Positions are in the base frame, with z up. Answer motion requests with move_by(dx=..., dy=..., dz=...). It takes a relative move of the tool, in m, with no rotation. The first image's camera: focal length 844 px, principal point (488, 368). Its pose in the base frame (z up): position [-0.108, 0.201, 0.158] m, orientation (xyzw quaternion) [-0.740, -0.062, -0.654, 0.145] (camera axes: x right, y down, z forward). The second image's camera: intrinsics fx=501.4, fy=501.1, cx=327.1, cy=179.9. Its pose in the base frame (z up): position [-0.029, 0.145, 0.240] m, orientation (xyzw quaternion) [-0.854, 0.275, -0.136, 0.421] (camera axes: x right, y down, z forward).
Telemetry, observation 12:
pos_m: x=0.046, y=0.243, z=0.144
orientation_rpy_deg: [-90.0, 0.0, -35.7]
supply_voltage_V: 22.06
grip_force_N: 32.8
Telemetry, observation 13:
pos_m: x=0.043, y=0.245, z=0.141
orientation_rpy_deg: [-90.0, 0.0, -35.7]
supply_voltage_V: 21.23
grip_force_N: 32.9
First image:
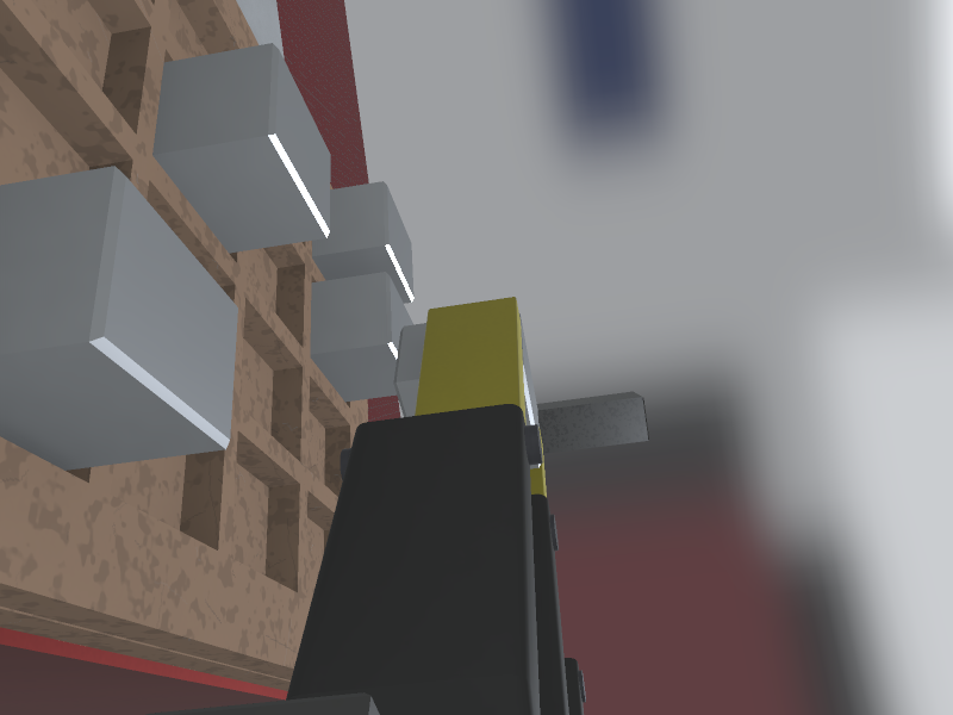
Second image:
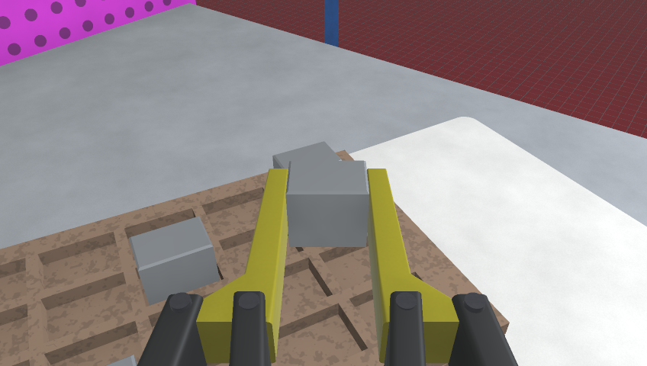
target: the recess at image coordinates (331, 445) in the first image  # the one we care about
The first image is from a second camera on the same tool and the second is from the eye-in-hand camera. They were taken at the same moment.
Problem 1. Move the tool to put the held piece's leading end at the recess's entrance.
move_by(dx=0.014, dy=-0.002, dz=-0.020)
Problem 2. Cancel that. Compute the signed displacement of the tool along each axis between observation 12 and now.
x=-0.003, y=0.002, z=-0.003
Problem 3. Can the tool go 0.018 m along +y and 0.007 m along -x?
move_by(dx=-0.007, dy=0.018, dz=0.000)
